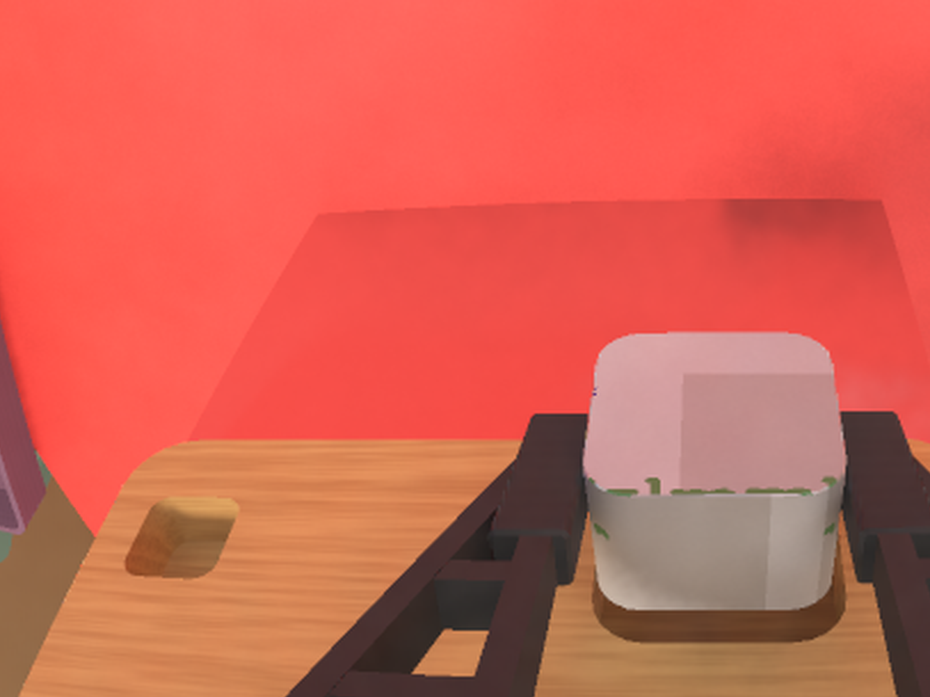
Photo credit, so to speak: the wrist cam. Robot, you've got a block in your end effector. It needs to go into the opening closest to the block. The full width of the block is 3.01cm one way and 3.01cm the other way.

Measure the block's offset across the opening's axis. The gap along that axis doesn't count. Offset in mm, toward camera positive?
-1 mm

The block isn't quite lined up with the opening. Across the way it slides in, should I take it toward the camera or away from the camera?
toward
